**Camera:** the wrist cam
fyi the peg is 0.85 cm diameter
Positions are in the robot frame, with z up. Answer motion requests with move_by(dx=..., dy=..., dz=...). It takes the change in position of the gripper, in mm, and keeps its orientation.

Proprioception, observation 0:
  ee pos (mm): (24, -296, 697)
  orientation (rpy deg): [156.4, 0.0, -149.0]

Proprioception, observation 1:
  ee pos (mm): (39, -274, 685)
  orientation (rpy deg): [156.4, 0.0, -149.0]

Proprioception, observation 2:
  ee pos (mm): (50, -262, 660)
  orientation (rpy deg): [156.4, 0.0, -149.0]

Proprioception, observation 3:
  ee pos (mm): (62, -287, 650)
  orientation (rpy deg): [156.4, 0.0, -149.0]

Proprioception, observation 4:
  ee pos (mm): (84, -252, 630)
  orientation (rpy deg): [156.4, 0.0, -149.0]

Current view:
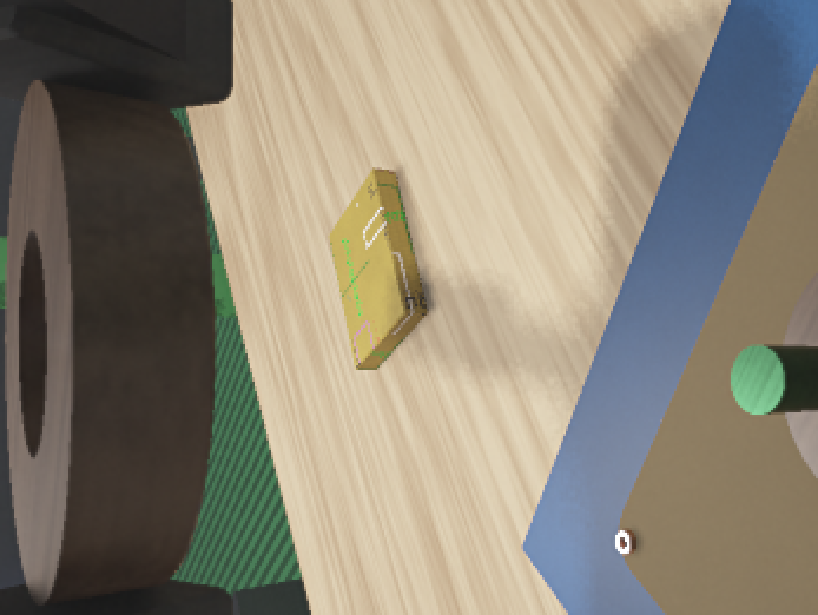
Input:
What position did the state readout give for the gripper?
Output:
(84, -252, 630)

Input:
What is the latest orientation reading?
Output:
[156.4, 0.0, -149.0]

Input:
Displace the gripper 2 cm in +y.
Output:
move_by(dx=0, dy=20, dz=0)

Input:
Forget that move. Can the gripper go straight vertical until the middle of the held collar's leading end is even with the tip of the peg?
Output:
move_by(dx=0, dy=0, dz=-56)
